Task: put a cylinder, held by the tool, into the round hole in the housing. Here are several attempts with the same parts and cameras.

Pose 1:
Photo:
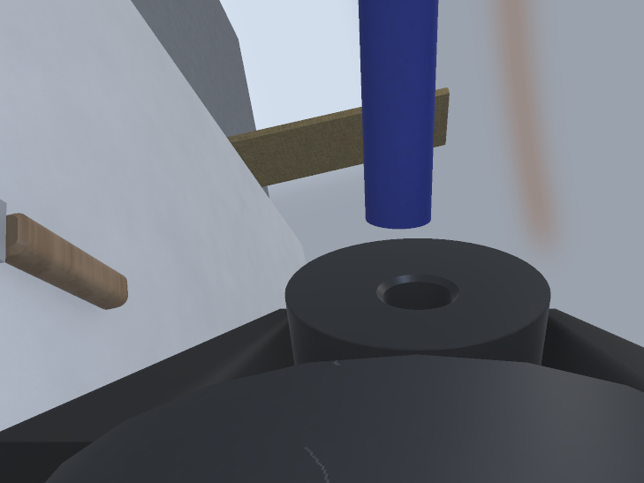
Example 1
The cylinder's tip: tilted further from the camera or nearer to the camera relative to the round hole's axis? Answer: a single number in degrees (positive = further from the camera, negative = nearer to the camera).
0.7
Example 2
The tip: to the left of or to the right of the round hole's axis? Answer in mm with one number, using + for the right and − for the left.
-2.8
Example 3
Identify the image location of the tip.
(398, 218)
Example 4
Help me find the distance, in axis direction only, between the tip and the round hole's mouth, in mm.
13.1

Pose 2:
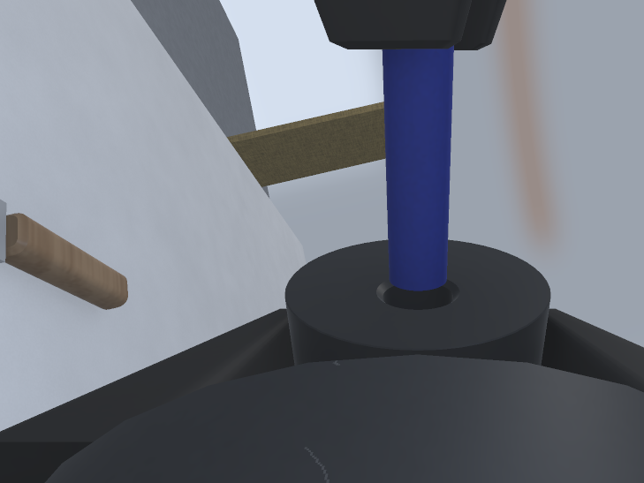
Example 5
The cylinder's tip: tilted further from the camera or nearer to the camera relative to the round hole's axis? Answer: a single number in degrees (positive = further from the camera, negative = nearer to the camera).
0.0
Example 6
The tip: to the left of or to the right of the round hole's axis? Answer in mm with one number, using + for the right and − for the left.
0.0
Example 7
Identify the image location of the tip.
(418, 278)
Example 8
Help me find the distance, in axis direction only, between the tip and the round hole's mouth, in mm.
2.1

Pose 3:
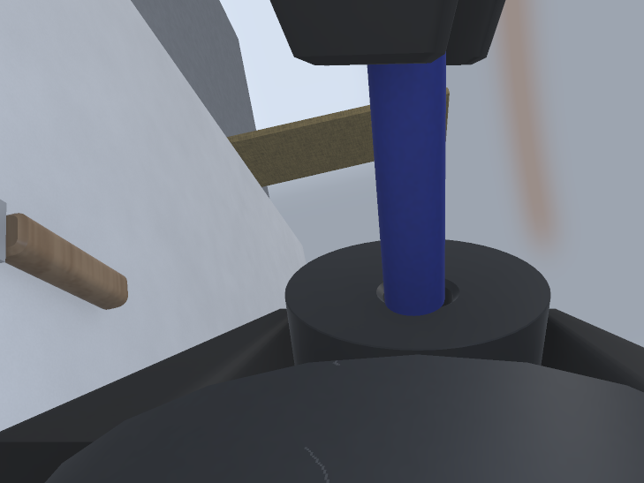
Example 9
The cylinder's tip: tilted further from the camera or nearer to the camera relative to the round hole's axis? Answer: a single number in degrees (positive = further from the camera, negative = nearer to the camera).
5.5
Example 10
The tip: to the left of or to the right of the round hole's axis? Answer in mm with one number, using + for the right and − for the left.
-0.5
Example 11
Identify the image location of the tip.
(414, 299)
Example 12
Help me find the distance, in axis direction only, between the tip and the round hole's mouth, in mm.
0.6

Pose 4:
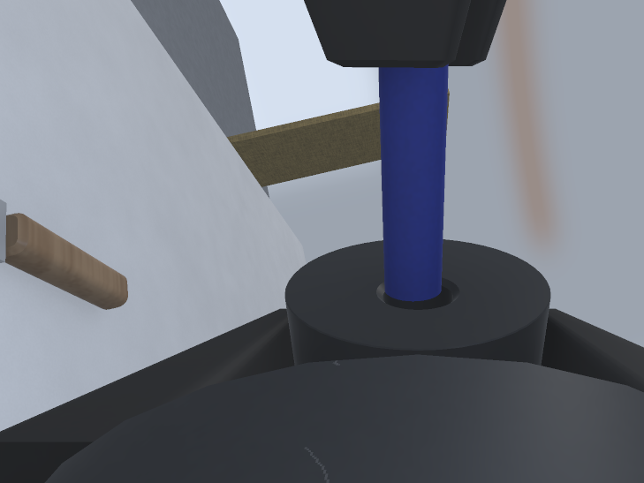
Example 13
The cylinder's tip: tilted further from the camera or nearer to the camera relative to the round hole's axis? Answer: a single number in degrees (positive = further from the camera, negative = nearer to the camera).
-0.4
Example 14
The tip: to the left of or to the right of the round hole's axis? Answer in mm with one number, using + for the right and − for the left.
-0.8
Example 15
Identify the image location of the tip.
(412, 288)
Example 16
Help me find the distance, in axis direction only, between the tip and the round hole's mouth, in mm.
0.2

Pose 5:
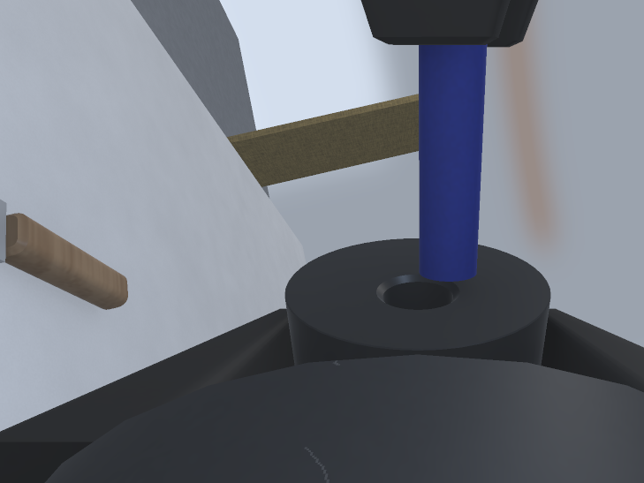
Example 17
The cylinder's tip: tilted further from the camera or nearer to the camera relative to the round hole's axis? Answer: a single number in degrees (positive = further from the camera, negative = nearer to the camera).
-5.1
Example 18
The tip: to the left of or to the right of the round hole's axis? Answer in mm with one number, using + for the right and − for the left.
4.7
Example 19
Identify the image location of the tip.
(447, 272)
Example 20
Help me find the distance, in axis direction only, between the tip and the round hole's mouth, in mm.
2.8

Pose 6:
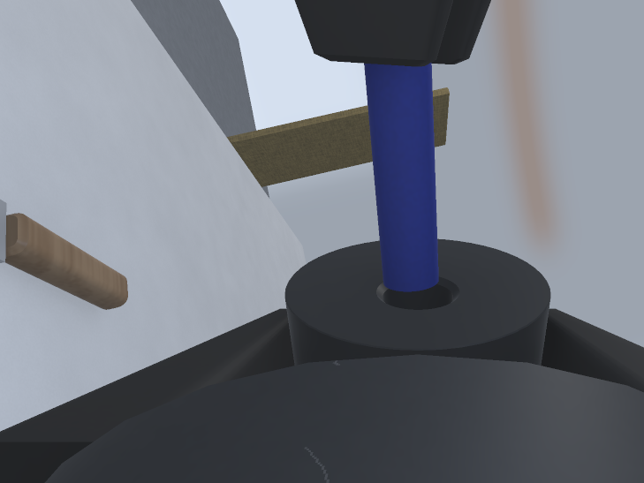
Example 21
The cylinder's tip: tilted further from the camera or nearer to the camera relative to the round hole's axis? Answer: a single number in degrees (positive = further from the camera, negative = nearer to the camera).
-1.9
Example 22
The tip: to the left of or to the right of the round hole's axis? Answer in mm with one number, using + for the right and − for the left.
-1.1
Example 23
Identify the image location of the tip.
(411, 280)
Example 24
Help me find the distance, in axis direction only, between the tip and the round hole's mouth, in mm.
0.7

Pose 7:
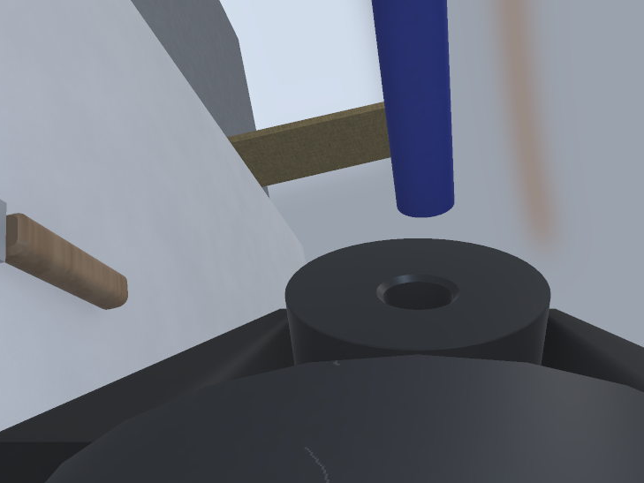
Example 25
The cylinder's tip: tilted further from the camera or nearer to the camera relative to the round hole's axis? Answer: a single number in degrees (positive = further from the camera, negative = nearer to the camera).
12.1
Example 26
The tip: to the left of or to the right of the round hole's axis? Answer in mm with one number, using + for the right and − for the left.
1.1
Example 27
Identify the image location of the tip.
(425, 203)
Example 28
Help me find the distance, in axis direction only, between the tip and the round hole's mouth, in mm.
12.6

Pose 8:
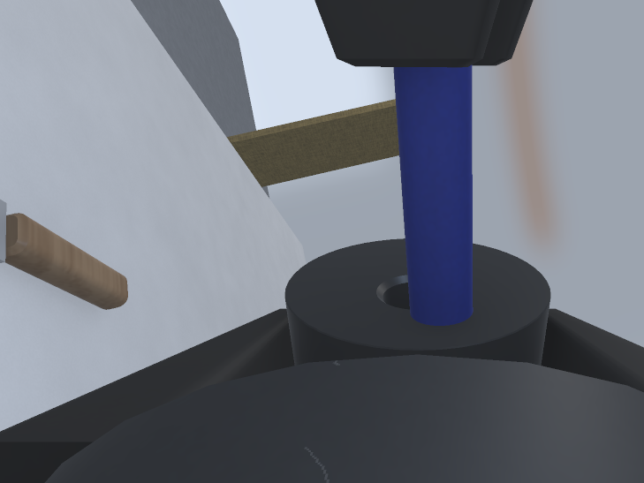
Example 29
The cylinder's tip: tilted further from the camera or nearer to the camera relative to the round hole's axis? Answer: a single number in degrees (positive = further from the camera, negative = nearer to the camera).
-1.6
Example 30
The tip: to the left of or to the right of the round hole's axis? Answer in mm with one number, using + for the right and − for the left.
3.6
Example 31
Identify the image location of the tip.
(441, 311)
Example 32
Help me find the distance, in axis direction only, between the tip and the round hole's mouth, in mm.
0.4
